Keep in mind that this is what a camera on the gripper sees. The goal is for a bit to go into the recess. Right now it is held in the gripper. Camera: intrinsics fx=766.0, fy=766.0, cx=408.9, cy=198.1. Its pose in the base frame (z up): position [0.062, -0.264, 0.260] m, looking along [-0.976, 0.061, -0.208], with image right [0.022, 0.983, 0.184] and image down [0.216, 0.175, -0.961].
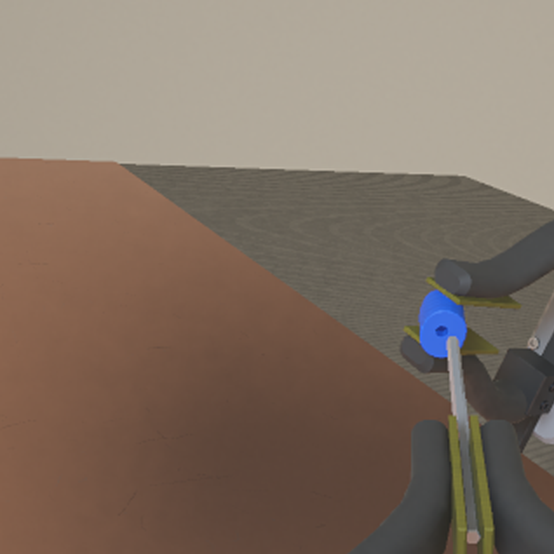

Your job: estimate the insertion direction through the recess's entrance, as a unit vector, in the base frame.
[-1.00, 0.01, 0.08]
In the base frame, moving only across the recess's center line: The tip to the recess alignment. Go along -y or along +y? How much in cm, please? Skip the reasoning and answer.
-y, 0.1 cm
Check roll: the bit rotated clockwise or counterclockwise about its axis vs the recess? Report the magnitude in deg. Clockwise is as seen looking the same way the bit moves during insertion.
Unclear from this view: probably between 16.0° clockwise and 24.0° counterclockwise. I'd look again from closer, or from another side.
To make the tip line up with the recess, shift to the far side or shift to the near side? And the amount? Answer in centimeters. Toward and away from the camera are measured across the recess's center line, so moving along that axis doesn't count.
Far side, 0.5 cm
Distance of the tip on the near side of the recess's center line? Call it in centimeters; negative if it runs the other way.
0.5
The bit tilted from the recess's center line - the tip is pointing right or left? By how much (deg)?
Right, 0.1°
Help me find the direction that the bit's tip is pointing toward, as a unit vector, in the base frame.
[-1.00, 0.02, 0.08]
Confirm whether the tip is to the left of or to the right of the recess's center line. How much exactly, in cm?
Right, 0.3 cm
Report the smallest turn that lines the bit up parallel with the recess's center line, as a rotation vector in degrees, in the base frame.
[0, 0, 0]
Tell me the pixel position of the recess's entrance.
(441, 331)
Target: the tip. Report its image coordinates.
(452, 340)
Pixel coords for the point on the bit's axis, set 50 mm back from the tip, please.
(463, 453)
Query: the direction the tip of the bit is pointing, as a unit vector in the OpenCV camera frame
[0.01, -0.29, 0.96]
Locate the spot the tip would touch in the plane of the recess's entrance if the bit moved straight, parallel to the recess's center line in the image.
(450, 316)
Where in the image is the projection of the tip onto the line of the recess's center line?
(443, 357)
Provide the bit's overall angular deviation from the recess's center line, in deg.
0.1°
